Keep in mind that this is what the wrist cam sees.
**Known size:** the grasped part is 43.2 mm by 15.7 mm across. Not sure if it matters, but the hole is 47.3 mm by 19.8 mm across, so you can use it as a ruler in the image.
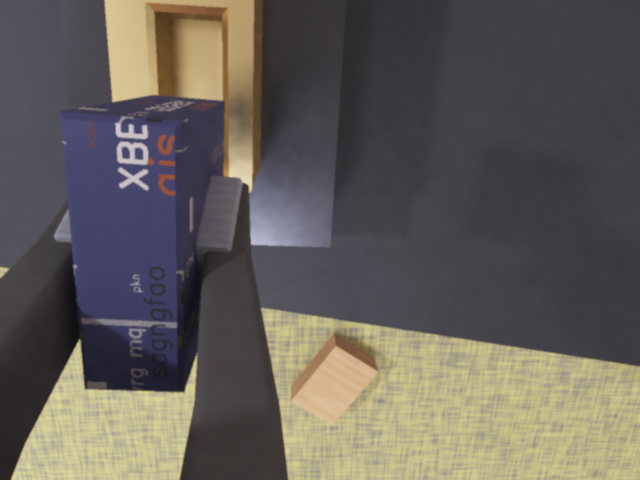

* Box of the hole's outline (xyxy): [152, 10, 222, 174]
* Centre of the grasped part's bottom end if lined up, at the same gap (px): (149, 104)
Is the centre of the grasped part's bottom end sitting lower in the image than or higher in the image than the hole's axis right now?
Lower
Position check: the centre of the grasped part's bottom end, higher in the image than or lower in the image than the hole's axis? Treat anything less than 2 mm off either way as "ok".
Lower
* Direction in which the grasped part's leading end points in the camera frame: [-0.06, -0.33, 0.94]
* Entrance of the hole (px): (189, 97)
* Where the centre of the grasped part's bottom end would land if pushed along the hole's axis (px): (217, 161)
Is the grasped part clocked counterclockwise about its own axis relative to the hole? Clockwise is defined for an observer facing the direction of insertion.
No
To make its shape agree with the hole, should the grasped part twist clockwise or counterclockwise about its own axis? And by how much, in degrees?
2 deg counterclockwise
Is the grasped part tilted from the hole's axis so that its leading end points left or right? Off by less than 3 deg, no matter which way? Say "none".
none
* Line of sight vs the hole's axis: 12 deg
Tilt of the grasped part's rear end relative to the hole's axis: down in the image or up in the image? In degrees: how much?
1 deg down
